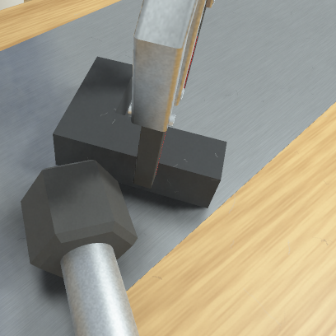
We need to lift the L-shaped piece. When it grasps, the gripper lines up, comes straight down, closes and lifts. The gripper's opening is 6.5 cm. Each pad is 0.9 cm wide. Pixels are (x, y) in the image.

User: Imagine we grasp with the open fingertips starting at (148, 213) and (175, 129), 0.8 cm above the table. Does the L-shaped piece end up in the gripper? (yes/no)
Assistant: yes
